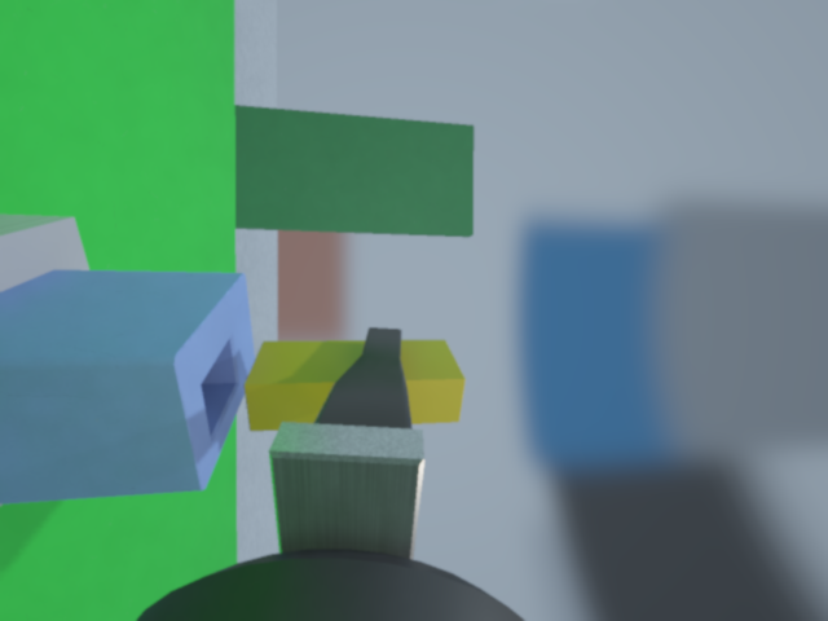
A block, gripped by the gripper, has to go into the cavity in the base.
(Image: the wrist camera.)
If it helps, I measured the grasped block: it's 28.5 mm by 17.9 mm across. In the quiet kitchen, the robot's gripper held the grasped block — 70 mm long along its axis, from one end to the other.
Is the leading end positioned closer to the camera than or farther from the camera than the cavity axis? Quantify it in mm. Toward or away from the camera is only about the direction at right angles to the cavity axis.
Farther, 6 mm
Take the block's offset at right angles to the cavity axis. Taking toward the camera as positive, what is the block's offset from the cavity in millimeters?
-6 mm
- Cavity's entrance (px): [223, 383]
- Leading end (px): [256, 383]
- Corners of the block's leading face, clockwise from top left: [262, 341], [266, 382], [249, 431], [243, 384]
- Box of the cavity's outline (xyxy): [202, 336, 238, 439]
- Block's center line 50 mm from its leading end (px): [400, 379]
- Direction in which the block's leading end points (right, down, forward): [-0.99, 0.00, -0.16]
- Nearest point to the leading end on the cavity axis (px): [252, 383]
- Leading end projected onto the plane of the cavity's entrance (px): [229, 383]
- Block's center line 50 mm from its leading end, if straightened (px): [400, 379]
